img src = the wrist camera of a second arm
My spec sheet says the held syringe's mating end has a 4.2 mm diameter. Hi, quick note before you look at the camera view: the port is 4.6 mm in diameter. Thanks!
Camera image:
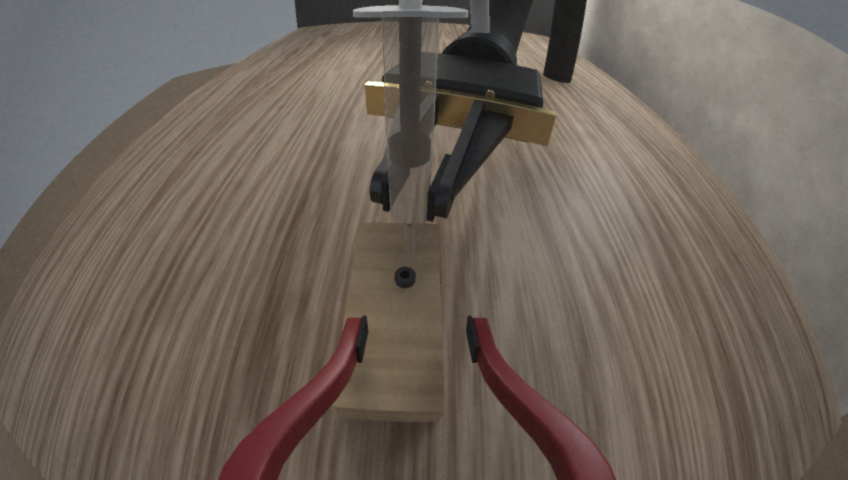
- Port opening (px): [405, 274]
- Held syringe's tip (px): [409, 254]
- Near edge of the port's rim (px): [405, 278]
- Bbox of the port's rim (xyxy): [399, 270, 410, 278]
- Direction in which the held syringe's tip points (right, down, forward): [-0.01, 0.68, 0.73]
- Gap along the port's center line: 10.6 mm
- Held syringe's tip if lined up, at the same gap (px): [405, 259]
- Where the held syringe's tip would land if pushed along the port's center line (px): [409, 269]
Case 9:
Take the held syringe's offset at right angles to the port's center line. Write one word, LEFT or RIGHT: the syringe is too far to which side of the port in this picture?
RIGHT
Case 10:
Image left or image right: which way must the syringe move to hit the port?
Image left
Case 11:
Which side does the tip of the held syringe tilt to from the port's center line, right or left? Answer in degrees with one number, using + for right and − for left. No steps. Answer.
0.6
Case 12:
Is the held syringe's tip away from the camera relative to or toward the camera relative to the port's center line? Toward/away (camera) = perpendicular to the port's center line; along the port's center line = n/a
Away
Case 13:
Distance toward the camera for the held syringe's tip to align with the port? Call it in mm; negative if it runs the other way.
2.5
